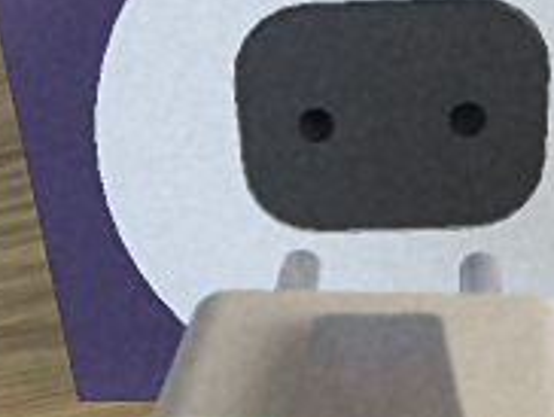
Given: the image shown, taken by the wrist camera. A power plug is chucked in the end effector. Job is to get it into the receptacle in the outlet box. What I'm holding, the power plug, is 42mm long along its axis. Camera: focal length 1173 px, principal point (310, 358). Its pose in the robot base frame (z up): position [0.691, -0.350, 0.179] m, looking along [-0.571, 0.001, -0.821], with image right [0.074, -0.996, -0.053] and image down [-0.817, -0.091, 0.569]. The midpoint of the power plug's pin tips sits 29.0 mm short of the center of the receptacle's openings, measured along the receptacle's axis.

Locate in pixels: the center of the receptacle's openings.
(391, 122)
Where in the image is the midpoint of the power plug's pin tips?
(390, 266)
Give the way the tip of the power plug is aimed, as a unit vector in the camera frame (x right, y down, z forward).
[0.11, -0.52, 0.85]
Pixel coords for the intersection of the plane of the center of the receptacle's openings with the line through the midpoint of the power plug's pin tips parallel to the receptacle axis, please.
(389, 151)
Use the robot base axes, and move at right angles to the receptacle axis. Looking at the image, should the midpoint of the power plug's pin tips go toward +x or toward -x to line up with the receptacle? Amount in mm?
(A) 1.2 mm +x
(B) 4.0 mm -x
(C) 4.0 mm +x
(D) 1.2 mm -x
C
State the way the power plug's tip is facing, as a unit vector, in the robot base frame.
[-0.05, -0.06, -1.00]
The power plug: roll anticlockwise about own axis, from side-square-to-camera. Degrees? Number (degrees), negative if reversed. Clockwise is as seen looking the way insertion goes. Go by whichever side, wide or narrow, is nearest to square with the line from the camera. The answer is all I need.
6
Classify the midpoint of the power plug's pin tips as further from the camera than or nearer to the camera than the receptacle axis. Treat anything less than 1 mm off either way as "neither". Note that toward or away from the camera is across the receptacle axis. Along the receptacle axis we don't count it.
Further
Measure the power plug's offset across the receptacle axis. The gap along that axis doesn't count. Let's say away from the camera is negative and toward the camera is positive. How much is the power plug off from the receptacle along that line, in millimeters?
-4.0 mm
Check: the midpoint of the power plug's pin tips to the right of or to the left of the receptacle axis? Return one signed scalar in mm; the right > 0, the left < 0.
-0.2
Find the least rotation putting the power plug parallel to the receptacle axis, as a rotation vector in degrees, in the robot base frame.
[3, -3, 0]
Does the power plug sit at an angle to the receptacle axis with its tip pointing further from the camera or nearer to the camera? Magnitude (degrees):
Further, 3 deg
